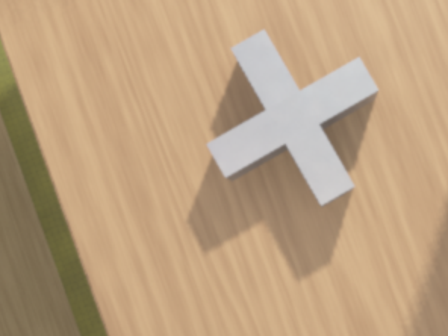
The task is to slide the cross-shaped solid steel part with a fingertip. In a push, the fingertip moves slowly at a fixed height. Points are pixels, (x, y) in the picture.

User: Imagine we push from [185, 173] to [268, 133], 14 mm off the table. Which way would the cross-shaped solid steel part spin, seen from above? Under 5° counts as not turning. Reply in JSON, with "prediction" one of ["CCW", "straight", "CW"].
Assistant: {"prediction": "straight"}
